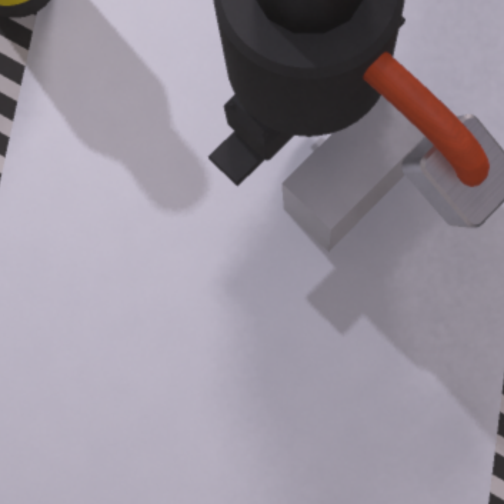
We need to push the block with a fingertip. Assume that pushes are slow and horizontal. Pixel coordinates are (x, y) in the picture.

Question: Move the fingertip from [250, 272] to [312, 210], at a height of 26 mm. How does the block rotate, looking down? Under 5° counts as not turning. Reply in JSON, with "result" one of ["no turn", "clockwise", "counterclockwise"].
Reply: {"result": "no turn"}
